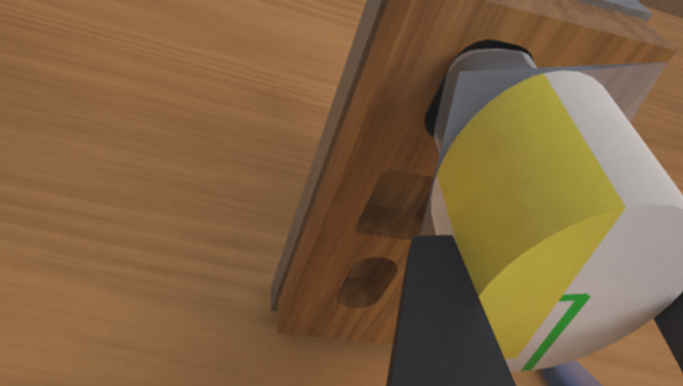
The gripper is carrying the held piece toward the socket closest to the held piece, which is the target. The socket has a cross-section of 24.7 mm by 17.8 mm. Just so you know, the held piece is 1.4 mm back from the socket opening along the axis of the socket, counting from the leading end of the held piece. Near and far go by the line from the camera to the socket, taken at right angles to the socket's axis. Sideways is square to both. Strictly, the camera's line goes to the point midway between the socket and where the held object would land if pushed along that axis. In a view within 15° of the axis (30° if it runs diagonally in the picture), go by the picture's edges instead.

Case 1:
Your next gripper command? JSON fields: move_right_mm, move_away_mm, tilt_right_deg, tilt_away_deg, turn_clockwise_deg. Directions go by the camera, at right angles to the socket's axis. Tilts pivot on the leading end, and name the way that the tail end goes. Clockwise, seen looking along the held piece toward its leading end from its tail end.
{"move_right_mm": -0.3, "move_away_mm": 2.4, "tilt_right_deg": 2, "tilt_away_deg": -1, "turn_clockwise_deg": 16}
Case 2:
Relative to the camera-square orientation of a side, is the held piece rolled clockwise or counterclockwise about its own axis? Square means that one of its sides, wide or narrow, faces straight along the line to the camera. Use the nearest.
clockwise
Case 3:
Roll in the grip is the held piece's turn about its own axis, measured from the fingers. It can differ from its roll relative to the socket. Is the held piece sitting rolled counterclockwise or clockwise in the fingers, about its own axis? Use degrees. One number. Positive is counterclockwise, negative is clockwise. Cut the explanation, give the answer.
3
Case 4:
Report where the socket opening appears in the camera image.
[476, 96]
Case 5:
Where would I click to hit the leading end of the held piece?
[475, 91]
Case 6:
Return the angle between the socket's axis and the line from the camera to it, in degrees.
39
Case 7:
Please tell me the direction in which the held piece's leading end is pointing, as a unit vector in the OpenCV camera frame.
[-0.03, -0.77, 0.64]
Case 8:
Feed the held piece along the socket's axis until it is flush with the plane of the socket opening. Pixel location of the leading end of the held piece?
[473, 87]
